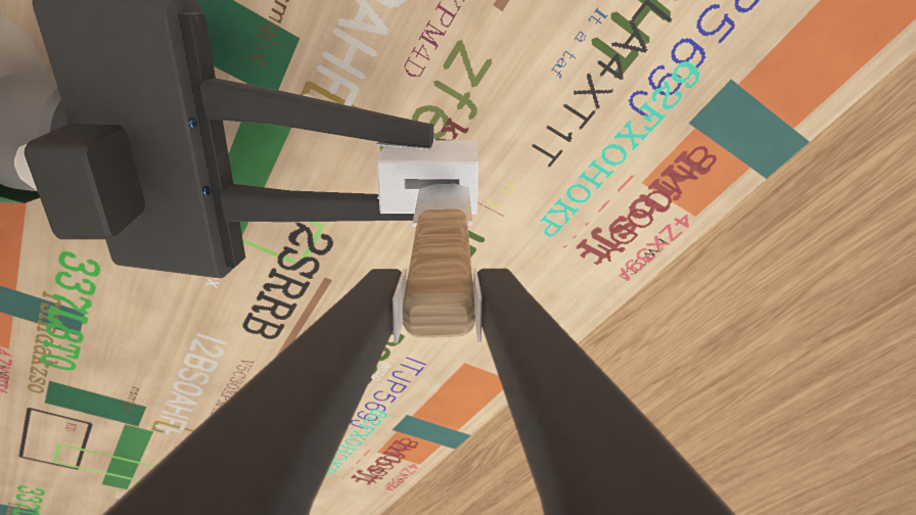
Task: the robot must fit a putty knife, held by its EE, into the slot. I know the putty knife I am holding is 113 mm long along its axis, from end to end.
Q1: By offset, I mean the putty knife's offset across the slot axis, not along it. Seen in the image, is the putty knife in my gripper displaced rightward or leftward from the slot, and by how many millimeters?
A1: Rightward, 5.5 mm
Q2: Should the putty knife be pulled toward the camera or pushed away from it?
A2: pushed
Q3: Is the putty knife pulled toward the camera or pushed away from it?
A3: pulled
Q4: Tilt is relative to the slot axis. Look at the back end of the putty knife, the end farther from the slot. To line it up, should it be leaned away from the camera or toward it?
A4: Away
